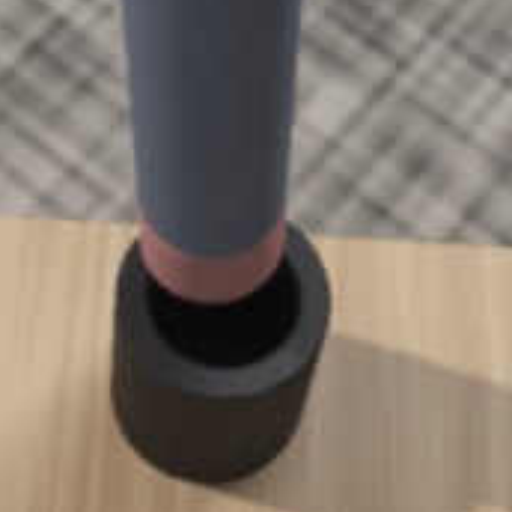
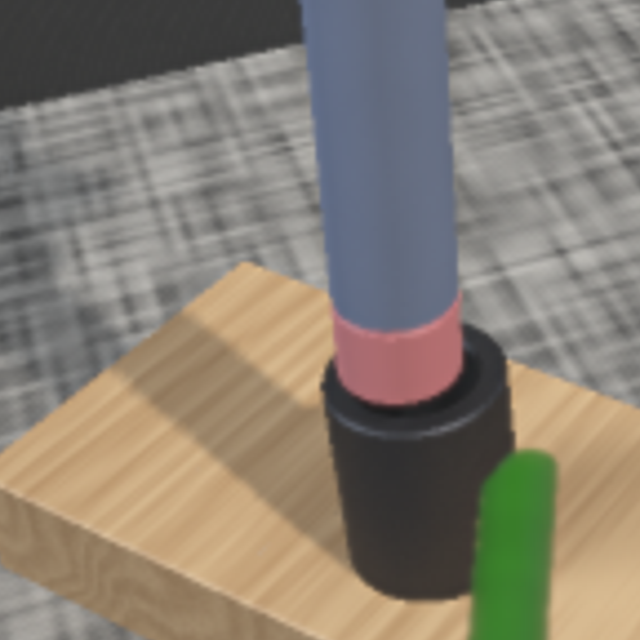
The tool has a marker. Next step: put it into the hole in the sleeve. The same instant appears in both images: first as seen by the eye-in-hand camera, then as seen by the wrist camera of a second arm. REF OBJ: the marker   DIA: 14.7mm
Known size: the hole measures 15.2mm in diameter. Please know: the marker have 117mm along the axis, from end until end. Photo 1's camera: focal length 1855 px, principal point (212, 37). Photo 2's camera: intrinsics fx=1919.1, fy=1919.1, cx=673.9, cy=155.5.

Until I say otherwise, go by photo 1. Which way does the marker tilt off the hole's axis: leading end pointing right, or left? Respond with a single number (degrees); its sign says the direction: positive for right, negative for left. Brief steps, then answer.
Leading end at (212, 240)
30 mm back along its center line: (212, 98)
If it were straight, that would be at (233, 98)
The difference has a component of 20.7 px left
At about 11.26 px/mm, that's 20.7 / 11.26 = 1.8 mm
Its tail end leans asin(1.8 / 30) = 3° that way, so its leading end points right
Answer: 3
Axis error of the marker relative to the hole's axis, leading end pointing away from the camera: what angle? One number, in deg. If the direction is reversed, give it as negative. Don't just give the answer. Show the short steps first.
Leading end at (212, 240)
30 mm back along its center line: (212, 98)
If it were straight, that would be at (233, 98)
The difference has a component of 3.2 px towards the camera
At about 9.83 px/mm, that's 3.2 / 9.83 = 0.3 mm
Its tail end leans asin(0.3 / 30) = 1° that way, so its leading end points away from the camera
Answer: 1
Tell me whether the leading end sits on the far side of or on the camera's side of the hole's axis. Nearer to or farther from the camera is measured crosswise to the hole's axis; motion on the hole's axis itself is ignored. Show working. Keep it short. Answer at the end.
Photo 1: leading end at (212, 240), hole at (223, 295)
Photo 2: leading end at (400, 367), hole at (414, 372)
Let g be the gap along the axis, d the offset away from photo 1's camera, and s the offset to the right in photo 1
s ≈ -2.1 mm
In photo 1 it looks 5.4 mm out along the axis: 0.4 g + 0.92 d + 0.01 s = 5.4
In photo 2 it looks 0.8 mm out along the axis: 0.77 g - 0.42 d + 0.47 s = 0.8
Solving: g = 4.5 mm, d = 3.9 mm
Answer: far side
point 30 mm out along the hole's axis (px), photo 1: (246, 164)
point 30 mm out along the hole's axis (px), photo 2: (386, 167)
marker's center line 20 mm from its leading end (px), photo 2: (390, 233)
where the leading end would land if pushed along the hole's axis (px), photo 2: (404, 396)
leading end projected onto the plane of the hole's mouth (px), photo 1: (209, 257)
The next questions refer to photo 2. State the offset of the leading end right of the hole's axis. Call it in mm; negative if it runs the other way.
-1.6
